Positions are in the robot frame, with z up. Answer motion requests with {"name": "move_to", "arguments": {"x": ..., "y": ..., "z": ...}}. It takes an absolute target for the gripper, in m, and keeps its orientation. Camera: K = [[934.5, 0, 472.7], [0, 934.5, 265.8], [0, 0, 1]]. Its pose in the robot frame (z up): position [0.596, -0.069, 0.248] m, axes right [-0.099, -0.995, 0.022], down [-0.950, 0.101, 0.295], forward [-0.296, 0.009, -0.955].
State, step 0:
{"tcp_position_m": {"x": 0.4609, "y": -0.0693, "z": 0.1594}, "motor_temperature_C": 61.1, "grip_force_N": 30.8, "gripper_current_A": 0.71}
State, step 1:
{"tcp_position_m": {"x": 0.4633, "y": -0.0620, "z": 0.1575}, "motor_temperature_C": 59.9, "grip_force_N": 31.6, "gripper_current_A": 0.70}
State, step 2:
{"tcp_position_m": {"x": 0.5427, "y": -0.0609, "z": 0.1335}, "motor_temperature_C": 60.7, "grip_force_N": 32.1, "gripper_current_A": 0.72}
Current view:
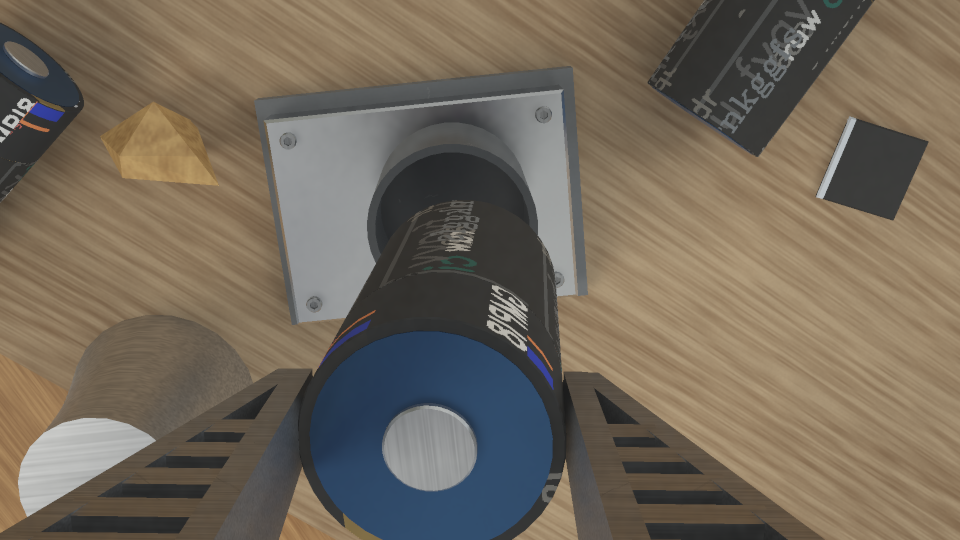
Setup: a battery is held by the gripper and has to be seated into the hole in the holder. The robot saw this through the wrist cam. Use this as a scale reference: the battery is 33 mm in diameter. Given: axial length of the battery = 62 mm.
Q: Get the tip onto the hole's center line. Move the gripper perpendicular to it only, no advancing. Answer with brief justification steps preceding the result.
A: Now at {"x": 0.5427, "y": -0.0609, "z": 0.1335}
Move by {"x": 0.0015, "y": 0.0023, "z": 0.0000}
x: 0.5427 + 0.0015 = 0.5442
y: -0.0609 + 0.0023 = -0.0586
z: 0.1335 + 0.0000 = 0.1335
Answer: {"name": "move_to", "arguments": {"x": 0.5442, "y": -0.0586, "z": 0.1335}}
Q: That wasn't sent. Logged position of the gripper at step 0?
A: {"x": 0.4609, "y": -0.0693, "z": 0.1594}
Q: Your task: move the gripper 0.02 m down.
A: {"name": "move_to", "arguments": {"x": 0.5427, "y": -0.0609, "z": 0.1135}}
